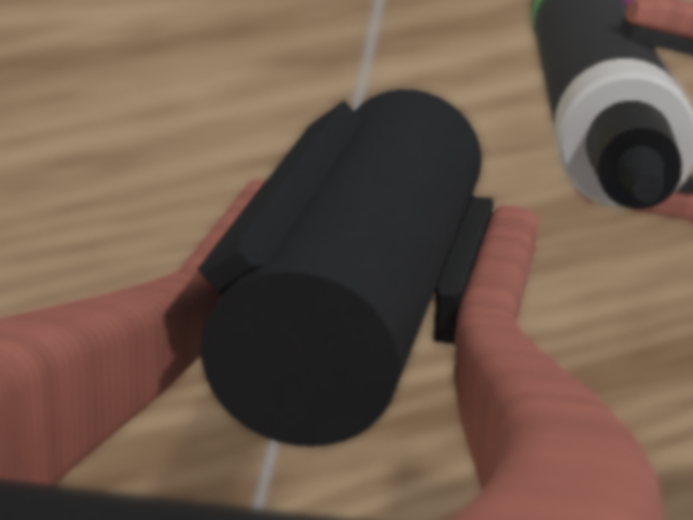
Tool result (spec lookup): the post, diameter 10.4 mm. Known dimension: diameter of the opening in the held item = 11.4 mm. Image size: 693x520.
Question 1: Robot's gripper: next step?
Swing the held item's tail end 10 deg right and 5 deg to the near side, pivoting on its leading end. Shift the held item 22.9 mm right and 9.2 mm to the far side. Then push it straight on.

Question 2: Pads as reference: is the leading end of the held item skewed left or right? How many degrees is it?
0 deg

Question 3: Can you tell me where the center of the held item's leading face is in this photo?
(410, 155)

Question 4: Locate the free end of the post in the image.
(648, 188)

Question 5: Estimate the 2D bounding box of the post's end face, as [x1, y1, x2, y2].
[633, 174, 662, 202]

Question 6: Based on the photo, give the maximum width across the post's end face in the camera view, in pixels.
30 px

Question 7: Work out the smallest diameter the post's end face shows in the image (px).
28 px

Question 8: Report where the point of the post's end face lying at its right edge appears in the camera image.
(662, 186)

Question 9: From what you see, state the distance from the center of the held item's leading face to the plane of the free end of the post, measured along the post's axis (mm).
6.2 mm

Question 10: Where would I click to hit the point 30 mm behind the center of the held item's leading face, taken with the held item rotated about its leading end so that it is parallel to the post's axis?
(388, 280)

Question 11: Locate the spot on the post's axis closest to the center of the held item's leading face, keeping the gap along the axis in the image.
(656, 208)

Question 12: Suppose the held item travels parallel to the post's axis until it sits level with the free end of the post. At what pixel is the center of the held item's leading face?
(414, 136)
